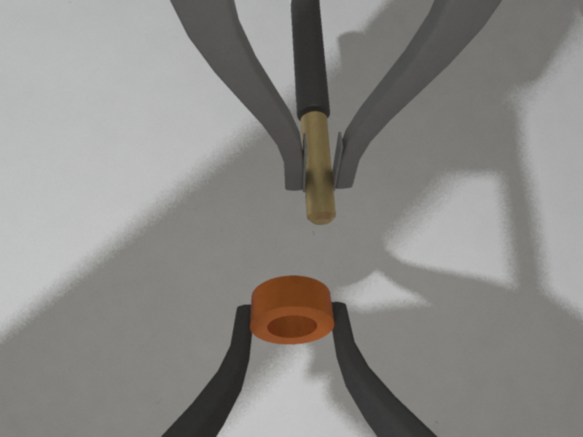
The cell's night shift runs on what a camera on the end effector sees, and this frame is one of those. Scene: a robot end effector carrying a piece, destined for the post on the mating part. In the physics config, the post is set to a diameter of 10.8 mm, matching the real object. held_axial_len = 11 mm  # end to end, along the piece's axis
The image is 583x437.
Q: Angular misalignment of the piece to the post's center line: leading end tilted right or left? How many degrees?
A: 1° left
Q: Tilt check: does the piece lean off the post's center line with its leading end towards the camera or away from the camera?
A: Away
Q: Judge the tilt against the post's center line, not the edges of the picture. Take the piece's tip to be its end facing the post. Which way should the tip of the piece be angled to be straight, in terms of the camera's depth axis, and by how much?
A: Toward the camera, 23°
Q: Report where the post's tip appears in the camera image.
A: (321,222)
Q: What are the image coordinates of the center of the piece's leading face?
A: (291,296)
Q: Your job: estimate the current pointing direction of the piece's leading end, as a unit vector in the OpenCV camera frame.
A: [-0.04, -0.73, 0.68]
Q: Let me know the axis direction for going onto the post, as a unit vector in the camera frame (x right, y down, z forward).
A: [-0.04, -0.94, 0.34]
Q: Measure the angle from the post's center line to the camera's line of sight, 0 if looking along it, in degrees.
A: 71
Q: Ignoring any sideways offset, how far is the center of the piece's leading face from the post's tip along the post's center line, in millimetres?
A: 26.3 mm
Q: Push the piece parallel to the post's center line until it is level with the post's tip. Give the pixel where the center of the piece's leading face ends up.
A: (287,223)
